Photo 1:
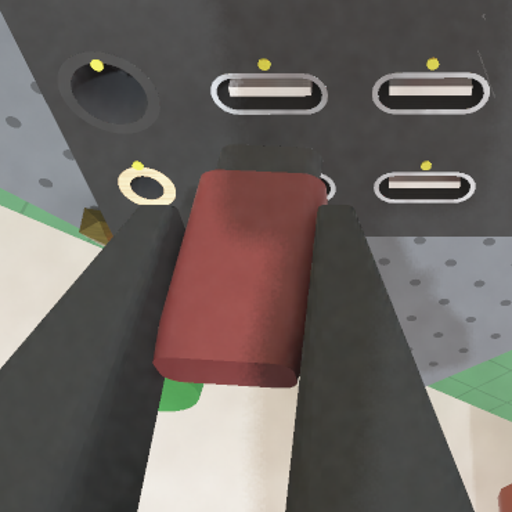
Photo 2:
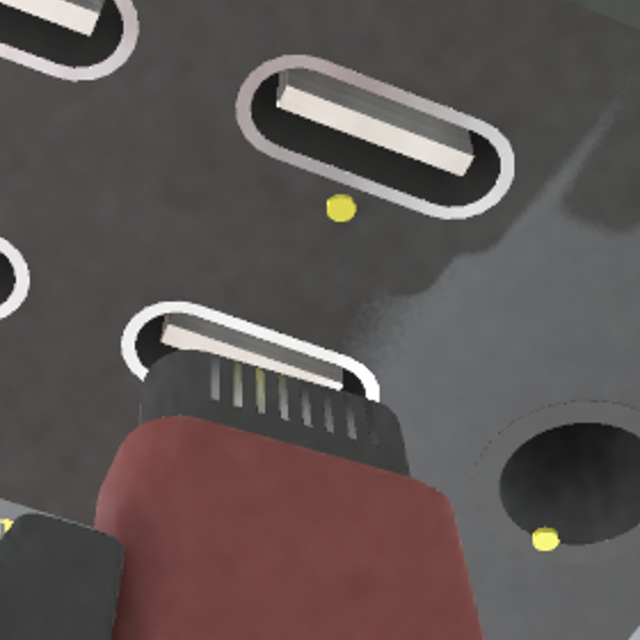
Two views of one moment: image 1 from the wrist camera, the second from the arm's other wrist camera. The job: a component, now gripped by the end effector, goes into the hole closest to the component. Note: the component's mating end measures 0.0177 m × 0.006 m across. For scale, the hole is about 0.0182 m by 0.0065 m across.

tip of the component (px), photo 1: [271, 157]
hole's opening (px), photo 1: [269, 94]
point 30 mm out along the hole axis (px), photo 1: [245, 223]
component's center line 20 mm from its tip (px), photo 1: [251, 253]
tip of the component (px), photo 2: [273, 409]
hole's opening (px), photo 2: [251, 371]
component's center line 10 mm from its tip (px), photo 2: [282, 551]
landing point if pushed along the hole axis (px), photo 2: [279, 307]
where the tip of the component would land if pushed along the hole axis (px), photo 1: [277, 123]
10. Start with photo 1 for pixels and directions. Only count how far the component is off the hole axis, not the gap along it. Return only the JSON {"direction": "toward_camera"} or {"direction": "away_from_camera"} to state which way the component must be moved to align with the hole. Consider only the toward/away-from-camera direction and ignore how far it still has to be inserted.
{"direction": "toward_camera"}
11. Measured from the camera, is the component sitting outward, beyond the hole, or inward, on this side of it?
Outward
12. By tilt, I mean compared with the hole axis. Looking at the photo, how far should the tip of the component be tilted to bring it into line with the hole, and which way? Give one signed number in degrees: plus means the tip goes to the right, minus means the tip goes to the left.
-2°
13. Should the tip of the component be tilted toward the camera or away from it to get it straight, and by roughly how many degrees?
Away from the camera, 6°
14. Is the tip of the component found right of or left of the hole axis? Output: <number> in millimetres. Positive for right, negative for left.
+2.2
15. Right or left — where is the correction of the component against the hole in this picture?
Left
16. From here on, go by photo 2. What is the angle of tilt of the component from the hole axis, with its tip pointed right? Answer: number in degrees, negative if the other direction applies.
-5
